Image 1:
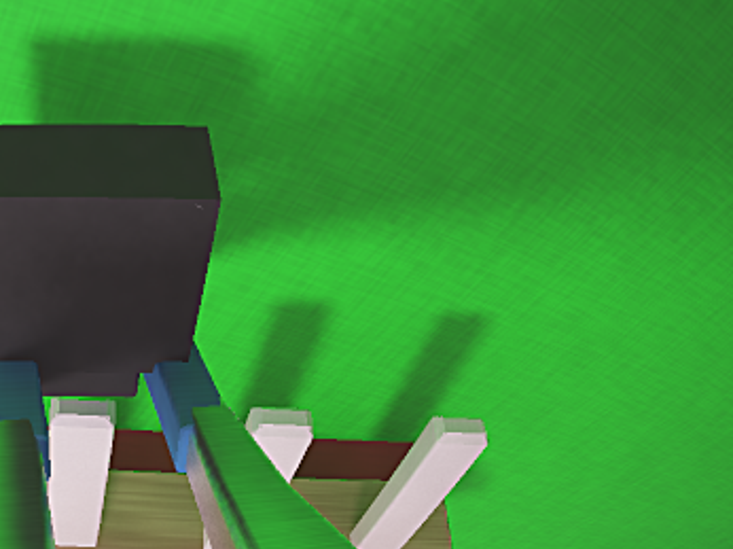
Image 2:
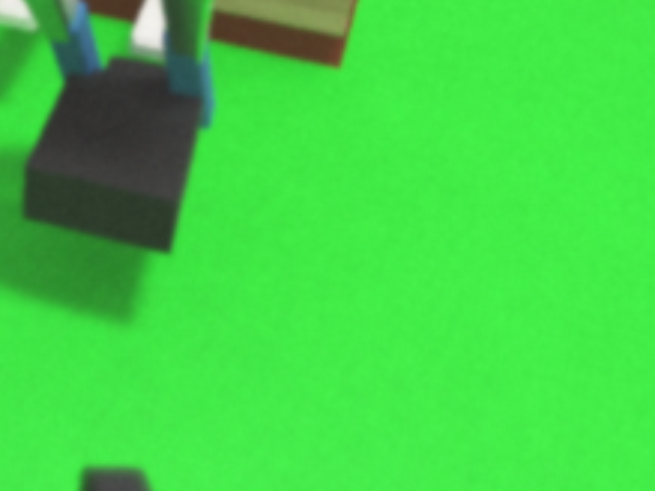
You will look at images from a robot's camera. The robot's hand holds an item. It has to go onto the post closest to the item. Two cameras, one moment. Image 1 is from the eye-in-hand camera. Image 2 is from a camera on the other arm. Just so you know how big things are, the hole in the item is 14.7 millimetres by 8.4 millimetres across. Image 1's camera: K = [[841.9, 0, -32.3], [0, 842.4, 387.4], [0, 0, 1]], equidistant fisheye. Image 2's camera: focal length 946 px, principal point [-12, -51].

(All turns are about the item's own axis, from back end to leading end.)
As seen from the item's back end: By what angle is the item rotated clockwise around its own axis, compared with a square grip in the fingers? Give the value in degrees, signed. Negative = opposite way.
+7
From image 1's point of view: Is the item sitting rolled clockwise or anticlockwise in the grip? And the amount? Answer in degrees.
7 deg clockwise
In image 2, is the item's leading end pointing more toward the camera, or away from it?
Away
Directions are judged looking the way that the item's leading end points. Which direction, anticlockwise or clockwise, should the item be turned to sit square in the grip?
Anticlockwise
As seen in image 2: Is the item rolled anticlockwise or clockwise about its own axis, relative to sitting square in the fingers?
Clockwise
